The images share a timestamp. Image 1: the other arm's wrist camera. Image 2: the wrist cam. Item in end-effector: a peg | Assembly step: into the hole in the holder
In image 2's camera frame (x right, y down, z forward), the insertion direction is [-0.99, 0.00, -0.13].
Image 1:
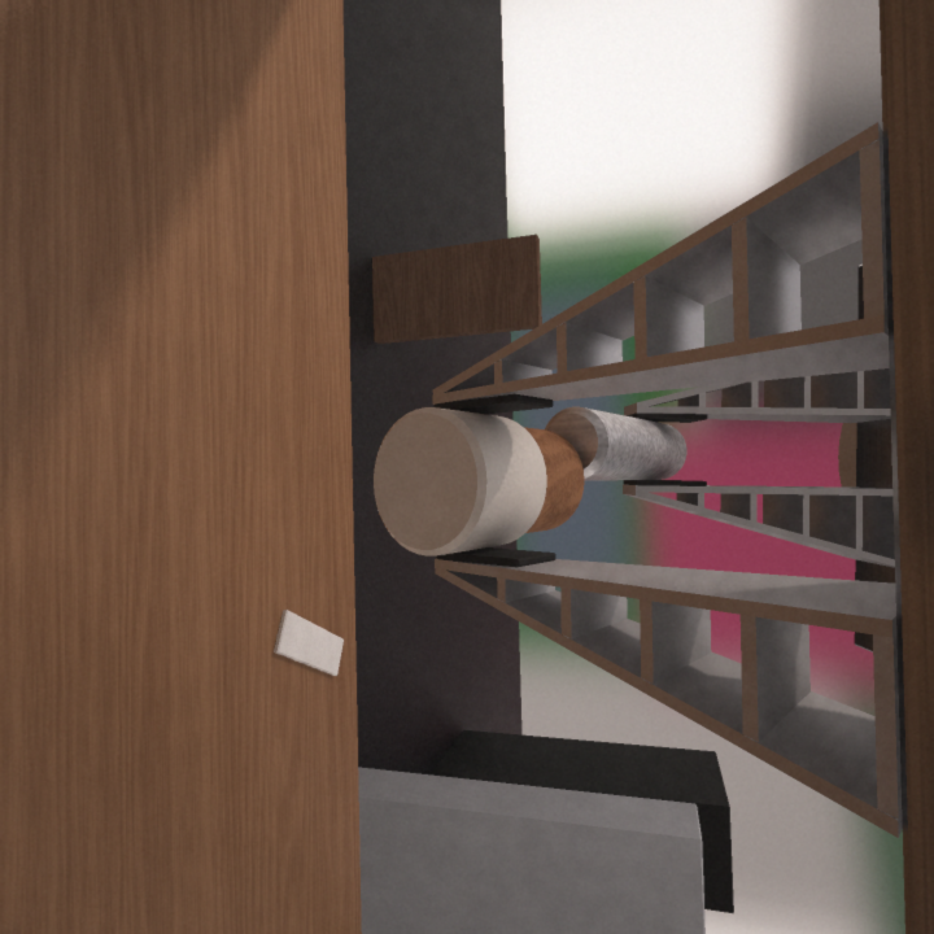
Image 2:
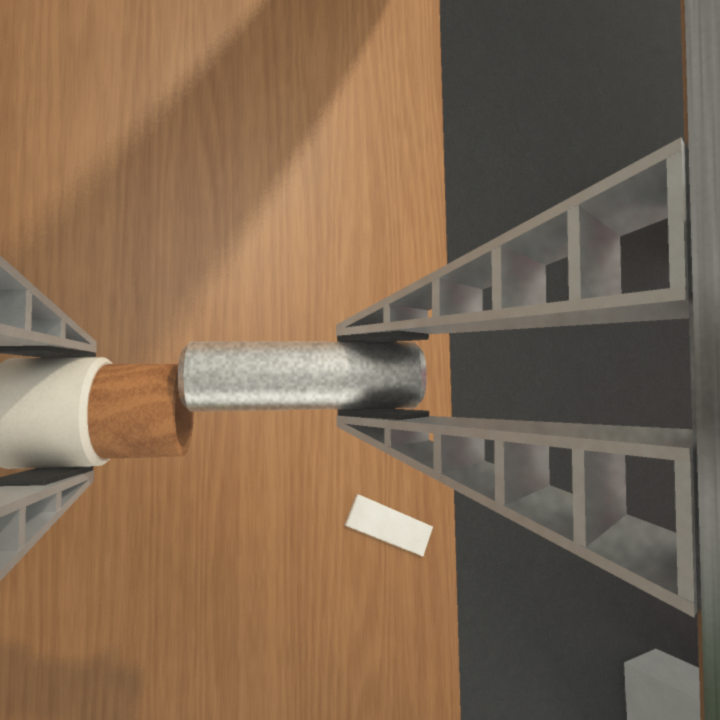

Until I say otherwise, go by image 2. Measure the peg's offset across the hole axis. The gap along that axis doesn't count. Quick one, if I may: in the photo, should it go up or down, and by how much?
Down, 7 mm

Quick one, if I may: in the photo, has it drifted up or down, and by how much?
Up, 7 mm

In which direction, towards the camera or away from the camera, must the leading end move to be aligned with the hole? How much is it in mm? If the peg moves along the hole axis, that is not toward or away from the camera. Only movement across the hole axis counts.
Away, 7 mm

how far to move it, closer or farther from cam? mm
farther, 7 mm

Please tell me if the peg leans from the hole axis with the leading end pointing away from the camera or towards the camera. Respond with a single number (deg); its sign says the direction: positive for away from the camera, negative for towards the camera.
0
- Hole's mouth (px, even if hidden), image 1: [538, 480]
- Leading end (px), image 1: [570, 443]
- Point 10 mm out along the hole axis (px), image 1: [561, 479]
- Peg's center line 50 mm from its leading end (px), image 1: [657, 451]
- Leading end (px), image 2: [184, 376]
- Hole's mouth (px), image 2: [184, 409]
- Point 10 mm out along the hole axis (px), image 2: [228, 408]
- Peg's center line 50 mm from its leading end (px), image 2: [409, 375]
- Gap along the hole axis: 2 mm
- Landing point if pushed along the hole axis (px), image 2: [177, 376]
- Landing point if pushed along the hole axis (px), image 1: [566, 443]
